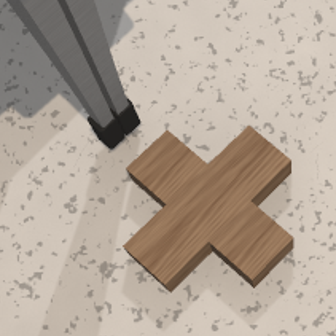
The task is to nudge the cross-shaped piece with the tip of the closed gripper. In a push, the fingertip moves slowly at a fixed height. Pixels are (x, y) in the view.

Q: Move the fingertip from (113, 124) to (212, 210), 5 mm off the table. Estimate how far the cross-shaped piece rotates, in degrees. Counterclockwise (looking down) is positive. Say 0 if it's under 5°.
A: 0
